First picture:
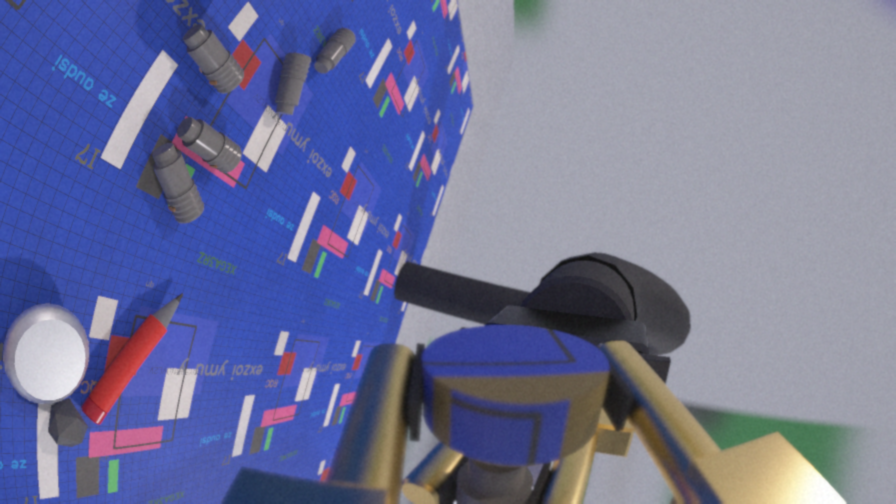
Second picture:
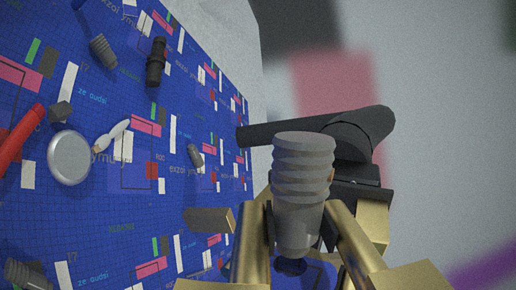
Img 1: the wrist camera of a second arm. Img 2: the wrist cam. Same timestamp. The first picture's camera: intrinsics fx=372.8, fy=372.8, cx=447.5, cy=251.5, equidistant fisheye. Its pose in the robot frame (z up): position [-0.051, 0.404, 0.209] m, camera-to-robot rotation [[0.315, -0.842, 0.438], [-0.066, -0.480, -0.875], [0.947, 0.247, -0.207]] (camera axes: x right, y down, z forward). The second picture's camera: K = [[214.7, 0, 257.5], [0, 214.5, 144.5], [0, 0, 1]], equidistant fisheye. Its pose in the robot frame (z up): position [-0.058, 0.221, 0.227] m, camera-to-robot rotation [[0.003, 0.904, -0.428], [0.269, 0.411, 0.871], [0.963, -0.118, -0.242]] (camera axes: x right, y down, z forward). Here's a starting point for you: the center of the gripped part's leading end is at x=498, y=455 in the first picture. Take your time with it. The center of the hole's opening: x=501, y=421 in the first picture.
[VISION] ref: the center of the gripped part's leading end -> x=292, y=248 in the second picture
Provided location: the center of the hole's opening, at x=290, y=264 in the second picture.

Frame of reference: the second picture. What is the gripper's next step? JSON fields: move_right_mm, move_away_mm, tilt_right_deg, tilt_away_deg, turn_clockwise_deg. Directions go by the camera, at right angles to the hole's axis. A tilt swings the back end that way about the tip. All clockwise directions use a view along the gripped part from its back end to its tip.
{"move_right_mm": 0.0, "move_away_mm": -0.1, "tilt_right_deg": 0, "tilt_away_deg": 0, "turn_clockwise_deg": 0}
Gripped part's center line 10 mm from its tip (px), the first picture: x=494, y=484
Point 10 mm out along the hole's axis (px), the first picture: x=498, y=455
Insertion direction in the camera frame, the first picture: [0.02, -0.99, -0.15]
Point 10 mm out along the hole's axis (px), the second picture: x=292, y=248
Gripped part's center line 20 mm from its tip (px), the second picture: x=298, y=207
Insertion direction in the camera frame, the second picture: [-0.02, 0.97, 0.24]
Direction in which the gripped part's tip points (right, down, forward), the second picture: [-0.02, 0.97, 0.24]
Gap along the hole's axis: 10 mm
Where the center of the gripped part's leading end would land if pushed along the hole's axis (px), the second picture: x=290, y=264
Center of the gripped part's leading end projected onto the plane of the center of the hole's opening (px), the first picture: x=501, y=421
